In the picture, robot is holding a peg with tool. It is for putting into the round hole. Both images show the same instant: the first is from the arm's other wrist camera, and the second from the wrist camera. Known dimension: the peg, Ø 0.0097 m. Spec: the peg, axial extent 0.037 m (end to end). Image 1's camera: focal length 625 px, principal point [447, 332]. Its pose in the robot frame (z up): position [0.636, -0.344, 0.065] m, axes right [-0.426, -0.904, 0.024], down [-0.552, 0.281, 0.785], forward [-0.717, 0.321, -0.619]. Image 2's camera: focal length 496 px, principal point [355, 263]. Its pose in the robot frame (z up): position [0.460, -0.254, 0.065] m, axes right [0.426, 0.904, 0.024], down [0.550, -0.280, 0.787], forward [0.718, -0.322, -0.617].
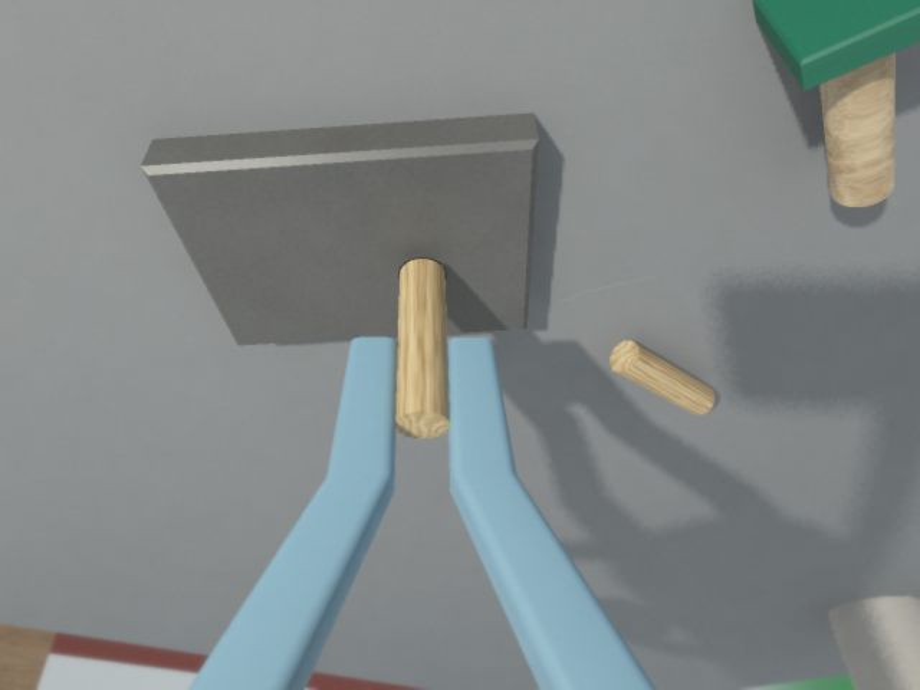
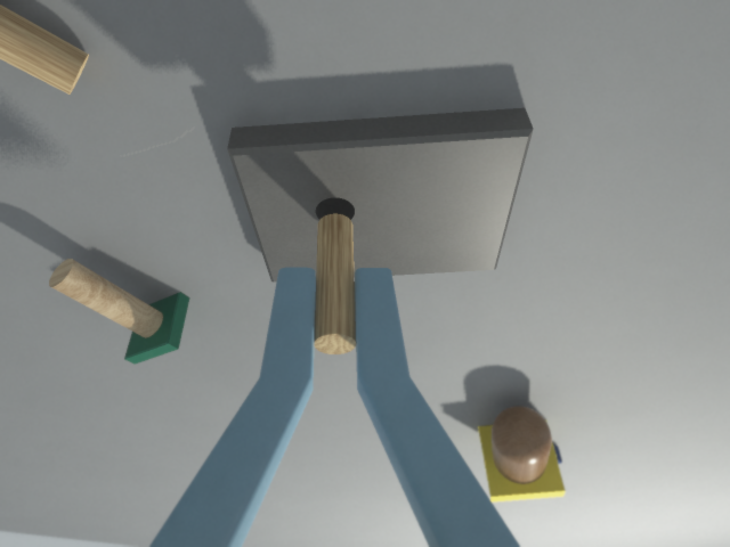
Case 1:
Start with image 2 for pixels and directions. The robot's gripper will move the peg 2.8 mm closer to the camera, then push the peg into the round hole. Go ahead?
Yes. It's already straight, so go ahead.
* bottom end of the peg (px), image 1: [422, 274]
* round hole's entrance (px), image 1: [422, 274]
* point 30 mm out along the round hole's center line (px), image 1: [422, 389]
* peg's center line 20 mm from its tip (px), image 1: [422, 349]
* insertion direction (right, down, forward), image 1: [-0.02, -0.78, 0.62]
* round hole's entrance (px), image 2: [335, 211]
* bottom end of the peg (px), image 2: [335, 226]
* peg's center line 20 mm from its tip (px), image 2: [335, 285]
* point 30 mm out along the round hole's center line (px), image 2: [335, 303]
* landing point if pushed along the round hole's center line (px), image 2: [335, 218]
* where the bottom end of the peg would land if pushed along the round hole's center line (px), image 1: [422, 265]
